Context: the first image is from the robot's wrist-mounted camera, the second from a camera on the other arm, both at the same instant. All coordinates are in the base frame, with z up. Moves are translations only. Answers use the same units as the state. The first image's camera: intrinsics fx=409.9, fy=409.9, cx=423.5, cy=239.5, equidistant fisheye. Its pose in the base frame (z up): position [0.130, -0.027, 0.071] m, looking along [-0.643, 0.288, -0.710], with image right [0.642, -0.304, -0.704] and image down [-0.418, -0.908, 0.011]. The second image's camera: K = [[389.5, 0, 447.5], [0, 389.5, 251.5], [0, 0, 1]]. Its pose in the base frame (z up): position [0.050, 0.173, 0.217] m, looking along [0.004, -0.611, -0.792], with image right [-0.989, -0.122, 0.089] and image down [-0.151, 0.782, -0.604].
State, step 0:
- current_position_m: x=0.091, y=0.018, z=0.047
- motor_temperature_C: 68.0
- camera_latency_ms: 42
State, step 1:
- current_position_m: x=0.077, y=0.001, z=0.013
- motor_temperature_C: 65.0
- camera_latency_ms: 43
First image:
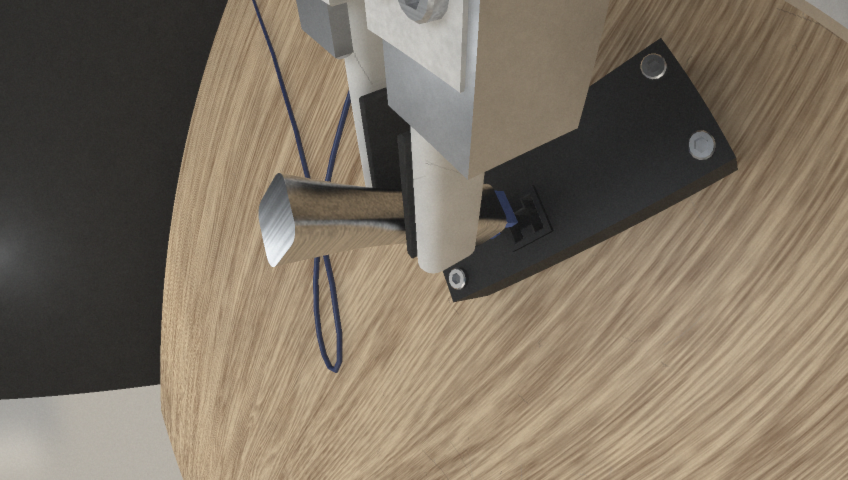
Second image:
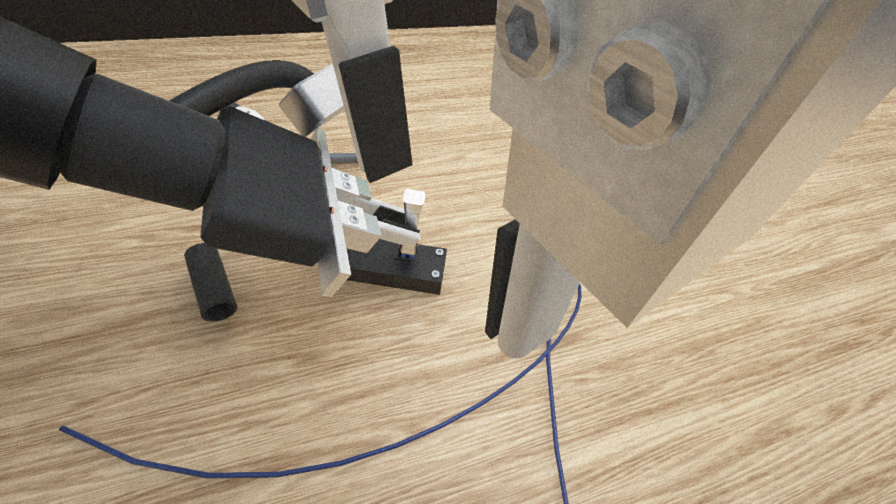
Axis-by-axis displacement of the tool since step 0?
x=-0.014, y=-0.017, z=-0.034
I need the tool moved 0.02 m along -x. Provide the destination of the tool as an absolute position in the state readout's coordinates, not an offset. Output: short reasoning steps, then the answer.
Now at x=0.077, y=0.001, z=0.013
Move by x=-0.020, y=0.000, z=0.000
x: 0.077 - 0.020 = 0.057
y: 0.001 + 0.000 = 0.001
z: 0.013 + 0.000 = 0.013
So: x=0.057, y=0.001, z=0.013
